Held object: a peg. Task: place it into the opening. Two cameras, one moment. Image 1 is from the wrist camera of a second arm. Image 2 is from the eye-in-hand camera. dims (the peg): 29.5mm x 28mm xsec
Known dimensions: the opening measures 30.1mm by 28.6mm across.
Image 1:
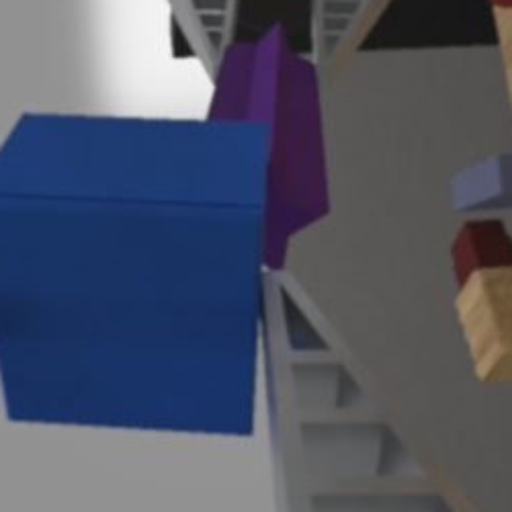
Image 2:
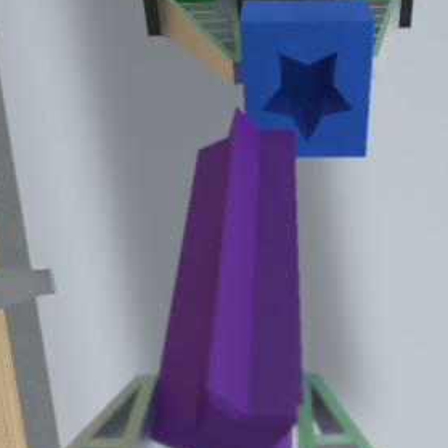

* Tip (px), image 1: (253, 219)
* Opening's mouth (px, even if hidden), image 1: (149, 225)
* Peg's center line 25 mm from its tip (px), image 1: (258, 172)
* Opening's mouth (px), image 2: (307, 94)
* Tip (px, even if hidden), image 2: (250, 152)
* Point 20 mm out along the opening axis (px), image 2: (309, 117)
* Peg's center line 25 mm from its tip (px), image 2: (247, 196)
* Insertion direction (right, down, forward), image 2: [-0.02, -0.65, 0.76]
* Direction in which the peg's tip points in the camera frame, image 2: [-0.02, -0.72, 0.70]
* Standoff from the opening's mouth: 21 mm
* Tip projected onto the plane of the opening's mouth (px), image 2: (252, 127)
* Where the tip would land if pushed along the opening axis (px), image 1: (249, 278)
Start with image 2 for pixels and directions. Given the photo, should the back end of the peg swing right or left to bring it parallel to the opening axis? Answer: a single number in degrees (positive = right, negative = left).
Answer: 0
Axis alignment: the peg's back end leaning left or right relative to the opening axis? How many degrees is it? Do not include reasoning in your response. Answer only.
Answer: 0 degrees
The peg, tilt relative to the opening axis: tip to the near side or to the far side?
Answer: Near side
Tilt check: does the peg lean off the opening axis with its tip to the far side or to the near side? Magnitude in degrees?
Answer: 5 degrees to the near side
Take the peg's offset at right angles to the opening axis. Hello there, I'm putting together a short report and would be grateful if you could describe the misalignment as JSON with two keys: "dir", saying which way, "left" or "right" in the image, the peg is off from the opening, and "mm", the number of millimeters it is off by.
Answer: {"dir": "left", "mm": 18}
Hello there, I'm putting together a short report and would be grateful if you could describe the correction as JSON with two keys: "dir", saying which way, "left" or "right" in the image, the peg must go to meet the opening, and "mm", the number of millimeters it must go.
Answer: {"dir": "right", "mm": 18}
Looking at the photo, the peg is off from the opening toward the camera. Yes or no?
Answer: No
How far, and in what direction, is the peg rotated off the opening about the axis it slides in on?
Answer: 25 degrees clockwise
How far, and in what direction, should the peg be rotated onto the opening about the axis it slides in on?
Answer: 25 degrees counterclockwise
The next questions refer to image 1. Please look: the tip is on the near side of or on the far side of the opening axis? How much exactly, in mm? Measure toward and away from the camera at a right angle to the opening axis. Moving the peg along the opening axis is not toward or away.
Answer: 8 mm to the far side
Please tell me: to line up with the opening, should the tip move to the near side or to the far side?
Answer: Near side
